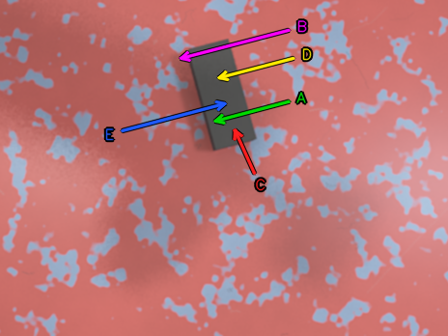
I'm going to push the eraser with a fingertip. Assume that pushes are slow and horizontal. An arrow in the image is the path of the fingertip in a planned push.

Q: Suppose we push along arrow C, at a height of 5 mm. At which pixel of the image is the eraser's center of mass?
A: (220, 96)

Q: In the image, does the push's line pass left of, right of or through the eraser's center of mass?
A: Through it

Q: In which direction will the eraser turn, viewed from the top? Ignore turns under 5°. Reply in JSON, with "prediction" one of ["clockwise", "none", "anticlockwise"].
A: {"prediction": "none"}
